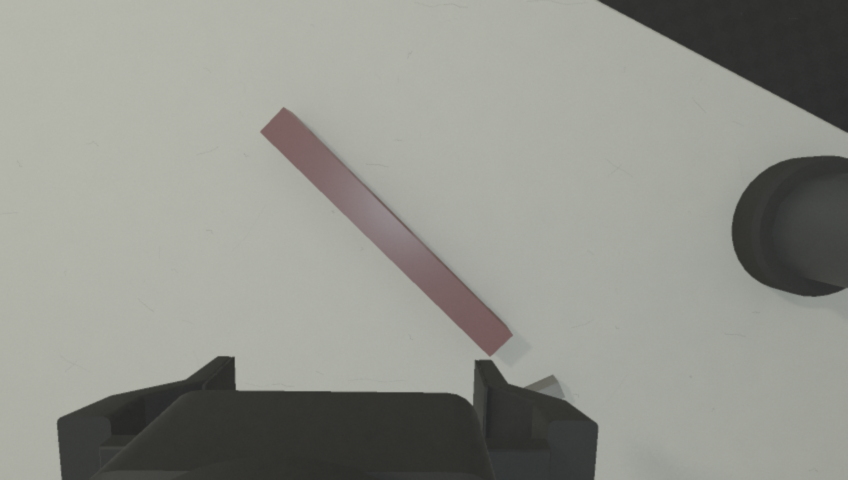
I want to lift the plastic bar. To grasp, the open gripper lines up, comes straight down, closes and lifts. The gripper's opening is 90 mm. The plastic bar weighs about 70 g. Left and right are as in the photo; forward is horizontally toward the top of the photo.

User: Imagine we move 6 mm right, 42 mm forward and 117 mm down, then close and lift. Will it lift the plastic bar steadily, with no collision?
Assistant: Yes.

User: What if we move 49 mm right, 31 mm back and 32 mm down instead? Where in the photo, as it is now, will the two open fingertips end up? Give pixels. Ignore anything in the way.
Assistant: (374, 416) and (567, 418)

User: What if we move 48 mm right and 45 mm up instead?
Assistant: (344, 456) and (663, 458)

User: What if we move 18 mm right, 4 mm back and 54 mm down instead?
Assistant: (315, 342) and (493, 344)

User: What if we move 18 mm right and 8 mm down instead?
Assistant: (291, 374) and (515, 376)
